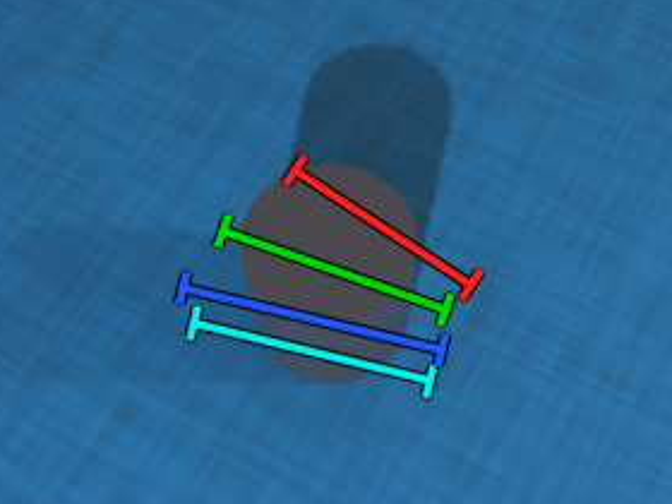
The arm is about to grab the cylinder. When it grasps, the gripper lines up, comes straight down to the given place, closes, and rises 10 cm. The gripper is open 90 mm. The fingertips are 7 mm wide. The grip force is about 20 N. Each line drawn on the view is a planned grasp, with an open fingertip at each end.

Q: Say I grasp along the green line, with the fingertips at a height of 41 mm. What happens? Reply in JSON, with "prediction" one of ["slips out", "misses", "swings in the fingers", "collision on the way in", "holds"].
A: {"prediction": "holds"}
